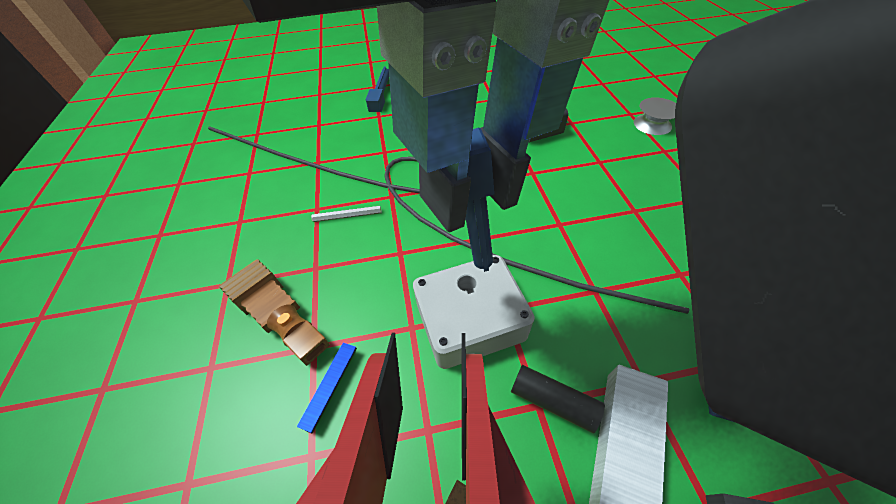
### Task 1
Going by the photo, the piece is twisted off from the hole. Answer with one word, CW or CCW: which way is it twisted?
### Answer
CW
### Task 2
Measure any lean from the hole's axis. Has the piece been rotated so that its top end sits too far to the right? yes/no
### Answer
no
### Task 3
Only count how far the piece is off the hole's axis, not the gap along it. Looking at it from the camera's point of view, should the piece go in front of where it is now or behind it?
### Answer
behind
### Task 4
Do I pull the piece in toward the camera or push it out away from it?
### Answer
Push it out away from the camera, 8 mm.
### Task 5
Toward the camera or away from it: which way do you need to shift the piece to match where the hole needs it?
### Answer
Away
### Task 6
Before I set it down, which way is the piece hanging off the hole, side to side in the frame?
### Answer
Right
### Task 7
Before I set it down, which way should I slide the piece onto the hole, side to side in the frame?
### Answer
Left
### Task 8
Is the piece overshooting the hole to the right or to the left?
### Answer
right
